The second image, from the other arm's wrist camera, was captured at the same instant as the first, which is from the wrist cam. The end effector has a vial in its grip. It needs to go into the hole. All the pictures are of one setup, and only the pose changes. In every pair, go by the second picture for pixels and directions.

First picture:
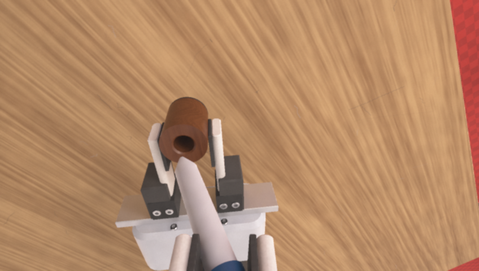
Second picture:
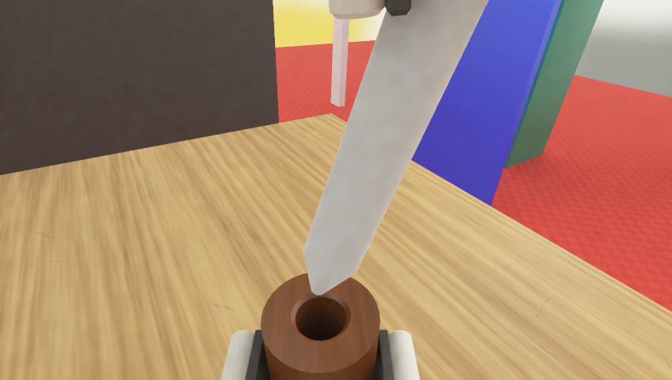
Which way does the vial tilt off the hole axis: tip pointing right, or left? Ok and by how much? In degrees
left, 17°
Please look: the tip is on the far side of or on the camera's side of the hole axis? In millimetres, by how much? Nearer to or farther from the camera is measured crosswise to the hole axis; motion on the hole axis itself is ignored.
camera's side, 2 mm
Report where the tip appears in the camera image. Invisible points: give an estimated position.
(317, 289)

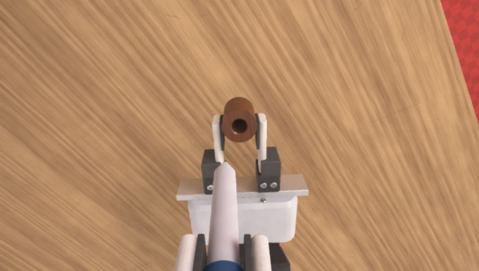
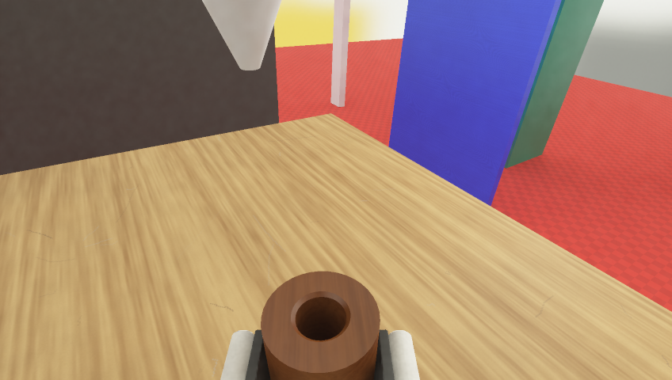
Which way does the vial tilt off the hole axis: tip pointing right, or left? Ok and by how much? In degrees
left, 1°
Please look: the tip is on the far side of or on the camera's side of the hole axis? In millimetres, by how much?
far side, 1 mm
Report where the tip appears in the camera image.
(250, 67)
